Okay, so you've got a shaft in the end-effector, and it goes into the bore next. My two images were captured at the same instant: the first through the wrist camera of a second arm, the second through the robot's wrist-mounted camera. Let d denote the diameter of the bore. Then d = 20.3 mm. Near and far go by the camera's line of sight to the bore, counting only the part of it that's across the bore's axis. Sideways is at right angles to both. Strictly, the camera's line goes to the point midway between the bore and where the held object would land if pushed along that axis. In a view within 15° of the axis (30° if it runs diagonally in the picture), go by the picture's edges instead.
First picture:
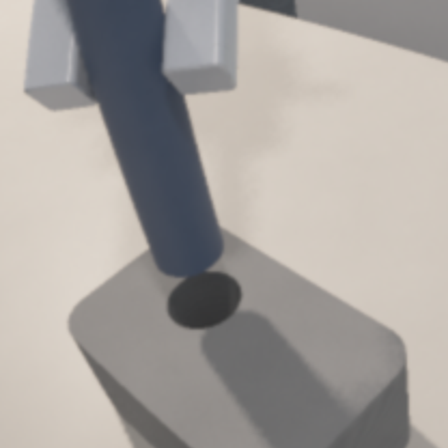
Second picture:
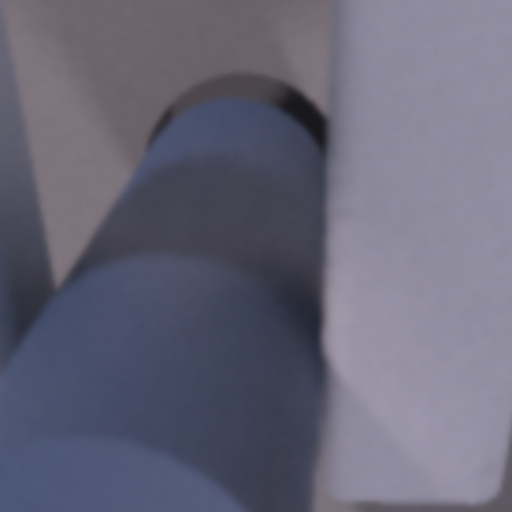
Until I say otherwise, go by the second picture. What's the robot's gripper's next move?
Move the shaft 1 mm toward the bottom of the picture. Then guide it straight in.
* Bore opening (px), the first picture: (204, 299)
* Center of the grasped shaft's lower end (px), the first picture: (189, 250)
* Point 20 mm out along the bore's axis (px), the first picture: (184, 243)
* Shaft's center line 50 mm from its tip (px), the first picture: (133, 71)
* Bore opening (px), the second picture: (244, 185)
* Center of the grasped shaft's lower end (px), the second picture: (235, 205)
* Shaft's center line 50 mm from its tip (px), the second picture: (189, 343)
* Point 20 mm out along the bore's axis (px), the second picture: (232, 223)
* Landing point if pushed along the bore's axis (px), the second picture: (244, 175)
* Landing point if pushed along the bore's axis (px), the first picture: (204, 296)
